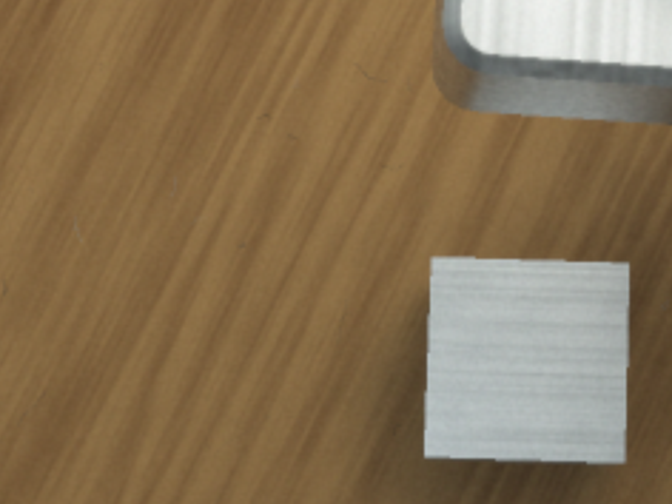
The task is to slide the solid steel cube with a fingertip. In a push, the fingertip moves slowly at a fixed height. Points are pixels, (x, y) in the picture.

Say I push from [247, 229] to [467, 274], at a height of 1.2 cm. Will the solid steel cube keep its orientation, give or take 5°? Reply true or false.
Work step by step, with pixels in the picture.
In the picture, it goes mostly right.
The center of mass is at [526, 365].
The push's line passes above the center of mass.
Pushing right, above the center of mass, turns it clockwise.
Answer: false
